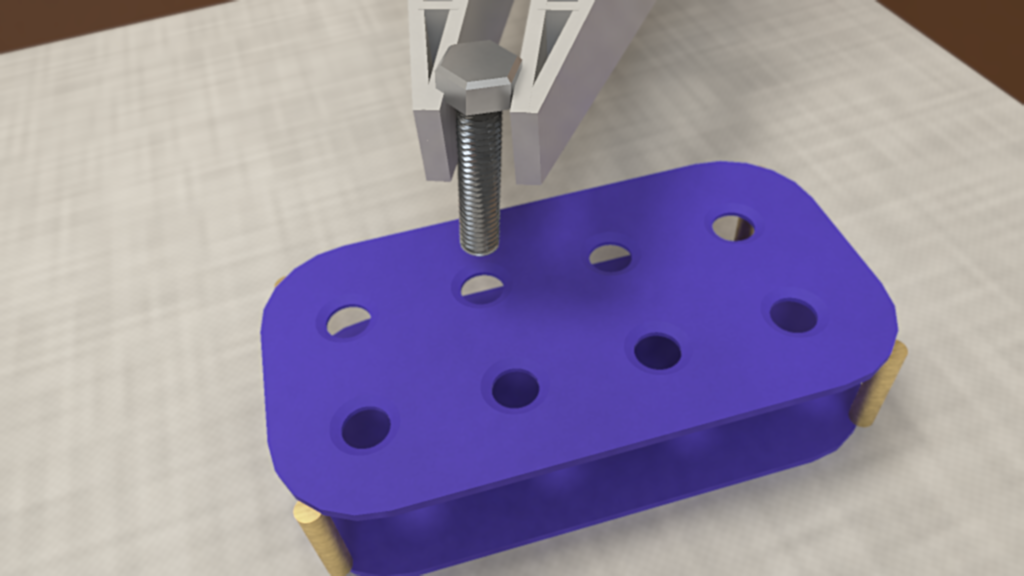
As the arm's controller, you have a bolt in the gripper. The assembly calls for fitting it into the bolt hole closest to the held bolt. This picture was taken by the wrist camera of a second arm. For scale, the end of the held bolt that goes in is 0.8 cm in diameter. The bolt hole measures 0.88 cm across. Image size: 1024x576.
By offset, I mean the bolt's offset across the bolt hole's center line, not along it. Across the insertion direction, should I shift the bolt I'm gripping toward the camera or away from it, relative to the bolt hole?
I should shift it toward the camera.
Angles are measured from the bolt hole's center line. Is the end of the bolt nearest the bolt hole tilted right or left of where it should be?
left
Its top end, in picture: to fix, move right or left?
left
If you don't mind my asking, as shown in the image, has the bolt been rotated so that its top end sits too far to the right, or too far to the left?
Its top end sits 5° too far to the right.
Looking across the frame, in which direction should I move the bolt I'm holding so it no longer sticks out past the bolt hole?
To the left.
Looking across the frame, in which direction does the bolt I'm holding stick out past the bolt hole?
To the right.
